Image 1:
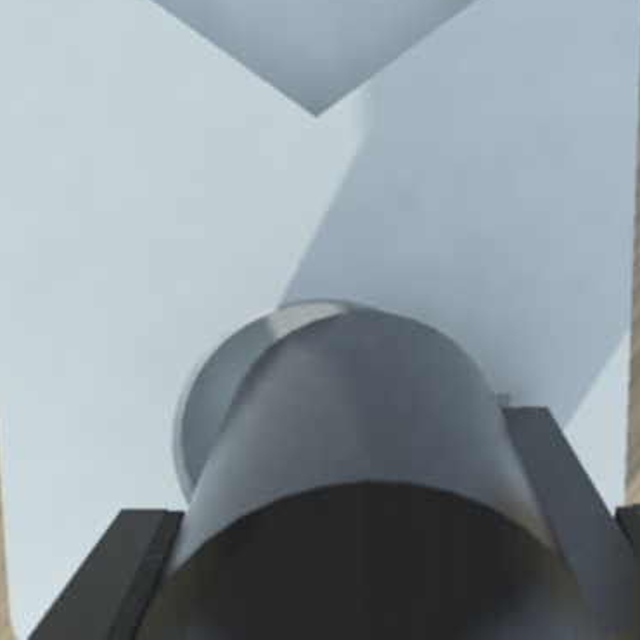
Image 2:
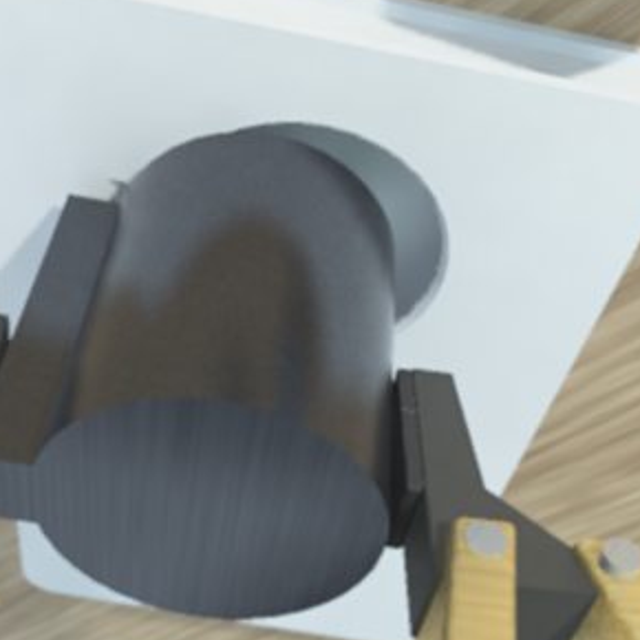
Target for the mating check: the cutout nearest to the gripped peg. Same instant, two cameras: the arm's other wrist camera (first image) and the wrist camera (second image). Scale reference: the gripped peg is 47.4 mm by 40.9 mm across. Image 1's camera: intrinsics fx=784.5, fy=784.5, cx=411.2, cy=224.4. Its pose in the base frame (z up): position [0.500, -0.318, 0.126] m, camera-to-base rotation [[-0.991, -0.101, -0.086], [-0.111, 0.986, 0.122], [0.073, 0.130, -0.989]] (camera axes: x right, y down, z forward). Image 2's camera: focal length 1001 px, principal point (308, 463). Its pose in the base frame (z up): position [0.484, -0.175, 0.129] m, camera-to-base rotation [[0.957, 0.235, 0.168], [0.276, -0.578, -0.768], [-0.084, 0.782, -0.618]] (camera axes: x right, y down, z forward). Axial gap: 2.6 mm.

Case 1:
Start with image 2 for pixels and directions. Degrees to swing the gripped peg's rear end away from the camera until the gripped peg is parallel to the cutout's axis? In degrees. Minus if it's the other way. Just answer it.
2.5
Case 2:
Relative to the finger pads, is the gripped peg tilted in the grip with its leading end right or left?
Right
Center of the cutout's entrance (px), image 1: (321, 442)
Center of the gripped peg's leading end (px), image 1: (364, 446)
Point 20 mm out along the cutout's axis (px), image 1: (314, 507)
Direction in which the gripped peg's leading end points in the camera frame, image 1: [-0.07, -0.17, 0.98]
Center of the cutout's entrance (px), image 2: (299, 253)
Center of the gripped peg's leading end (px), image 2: (254, 258)
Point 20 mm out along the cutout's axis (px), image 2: (286, 349)
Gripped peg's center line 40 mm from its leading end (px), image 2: (218, 466)
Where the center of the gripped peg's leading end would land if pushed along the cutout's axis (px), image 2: (256, 246)
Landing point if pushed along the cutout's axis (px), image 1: (364, 439)
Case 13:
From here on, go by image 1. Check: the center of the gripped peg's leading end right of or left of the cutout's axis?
Right
